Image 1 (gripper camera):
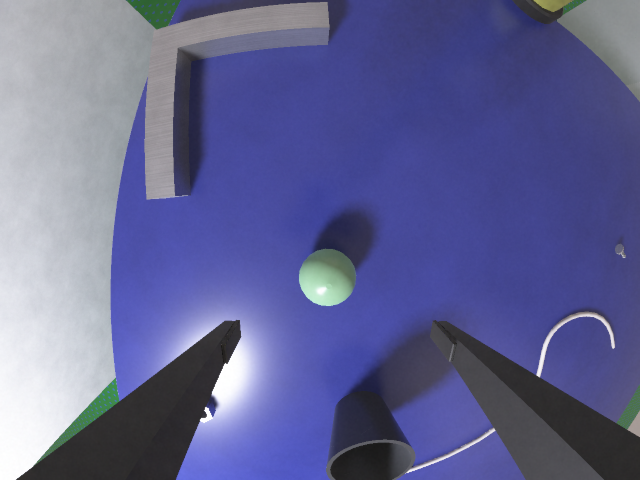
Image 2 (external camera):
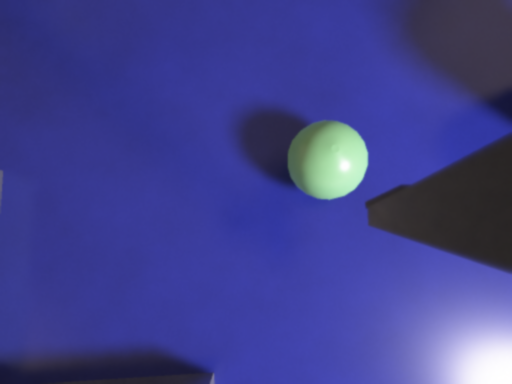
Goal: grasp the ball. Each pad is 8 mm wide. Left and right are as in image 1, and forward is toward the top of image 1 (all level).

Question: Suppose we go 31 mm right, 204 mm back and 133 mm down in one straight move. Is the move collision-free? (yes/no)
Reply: no
